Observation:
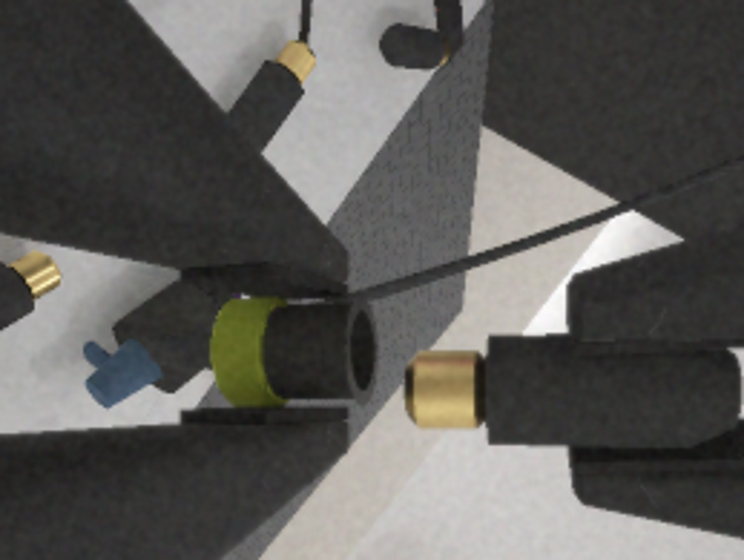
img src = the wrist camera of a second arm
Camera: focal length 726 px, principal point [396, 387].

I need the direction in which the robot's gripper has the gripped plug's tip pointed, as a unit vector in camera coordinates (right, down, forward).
[-0.98, 0.00, 0.20]
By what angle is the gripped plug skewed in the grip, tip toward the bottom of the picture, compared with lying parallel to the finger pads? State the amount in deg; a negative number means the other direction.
-2
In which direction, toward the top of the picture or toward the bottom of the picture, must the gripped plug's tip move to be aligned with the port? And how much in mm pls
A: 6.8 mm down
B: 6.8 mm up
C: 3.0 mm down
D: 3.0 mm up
B
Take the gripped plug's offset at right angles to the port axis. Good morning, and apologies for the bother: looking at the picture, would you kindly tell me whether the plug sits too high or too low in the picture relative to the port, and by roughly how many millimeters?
Too low, by 6.8 mm
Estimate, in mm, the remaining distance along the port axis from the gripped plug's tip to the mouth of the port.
7.4 mm
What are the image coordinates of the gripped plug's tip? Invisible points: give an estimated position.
[409, 389]
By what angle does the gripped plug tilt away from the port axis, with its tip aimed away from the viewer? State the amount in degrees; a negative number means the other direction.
-3
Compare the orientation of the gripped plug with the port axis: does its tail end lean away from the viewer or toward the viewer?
away
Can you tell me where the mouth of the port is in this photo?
[362, 351]
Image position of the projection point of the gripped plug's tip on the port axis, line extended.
[404, 350]
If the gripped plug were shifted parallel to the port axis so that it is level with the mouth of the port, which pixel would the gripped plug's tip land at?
[368, 389]
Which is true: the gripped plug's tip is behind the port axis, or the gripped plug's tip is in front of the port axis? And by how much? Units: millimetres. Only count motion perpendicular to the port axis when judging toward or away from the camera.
behind, 3.3 mm
